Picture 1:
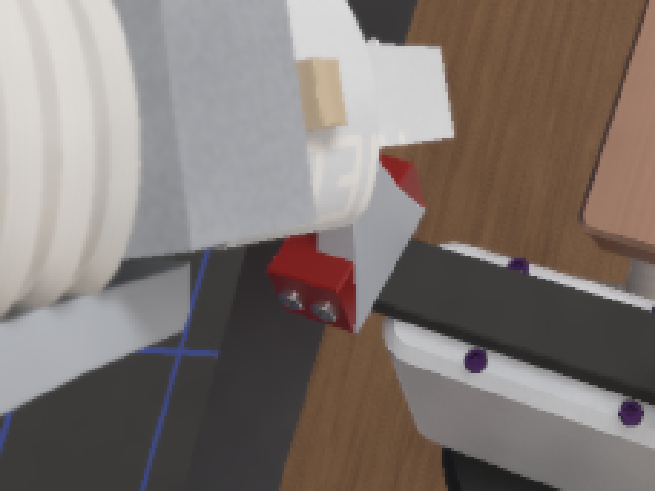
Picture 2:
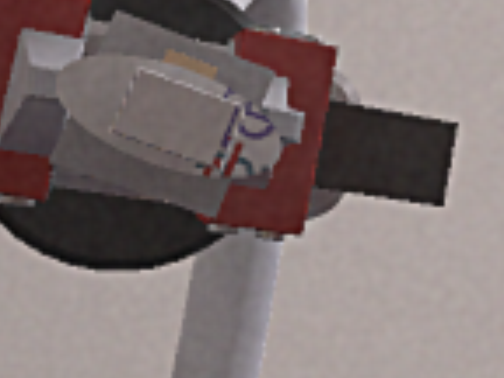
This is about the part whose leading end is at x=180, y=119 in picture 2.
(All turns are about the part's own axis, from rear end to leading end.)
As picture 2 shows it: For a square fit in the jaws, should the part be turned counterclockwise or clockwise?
counterclockwise
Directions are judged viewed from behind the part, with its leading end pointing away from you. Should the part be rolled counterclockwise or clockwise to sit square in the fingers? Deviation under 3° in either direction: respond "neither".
clockwise
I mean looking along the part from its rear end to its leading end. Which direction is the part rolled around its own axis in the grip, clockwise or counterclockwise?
counterclockwise
